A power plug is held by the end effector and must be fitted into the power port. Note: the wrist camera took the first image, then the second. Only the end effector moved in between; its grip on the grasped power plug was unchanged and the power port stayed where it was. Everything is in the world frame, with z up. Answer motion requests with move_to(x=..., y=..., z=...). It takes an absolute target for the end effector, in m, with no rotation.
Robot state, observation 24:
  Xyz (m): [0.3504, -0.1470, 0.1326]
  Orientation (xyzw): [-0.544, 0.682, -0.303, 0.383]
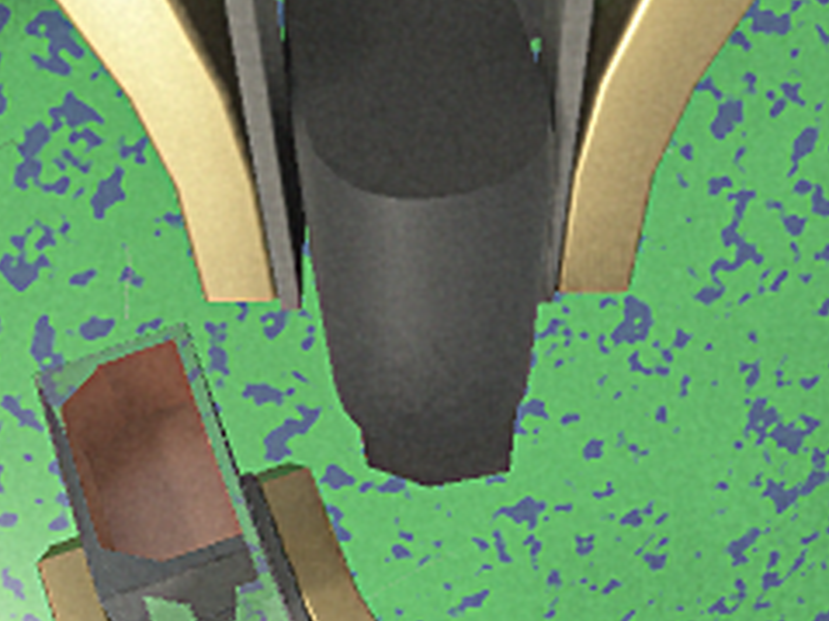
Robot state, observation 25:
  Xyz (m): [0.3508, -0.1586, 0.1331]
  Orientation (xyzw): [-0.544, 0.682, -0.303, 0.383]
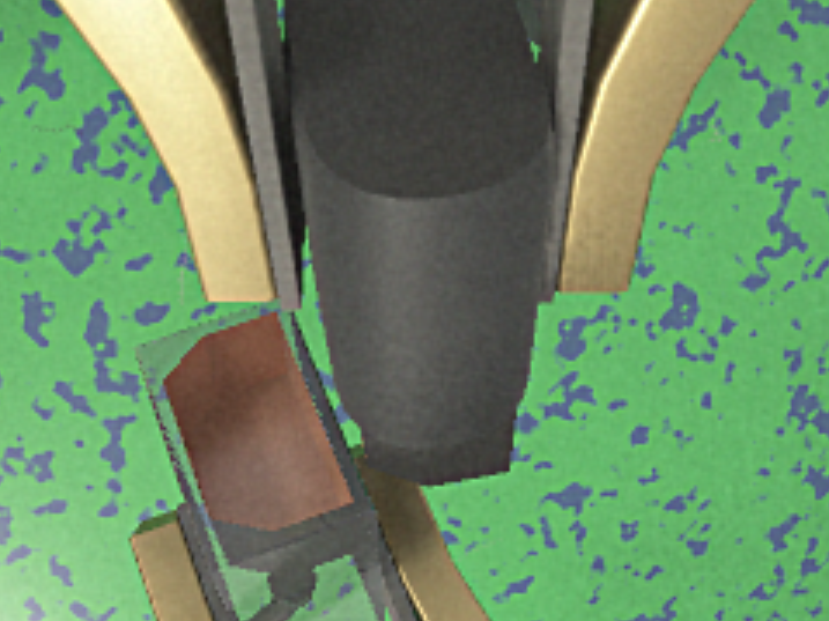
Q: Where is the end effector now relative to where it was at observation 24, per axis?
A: [0.0004, -0.0116, 0.0005]
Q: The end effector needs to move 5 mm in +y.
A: move_to(x=0.3508, y=-0.1536, z=0.1331)
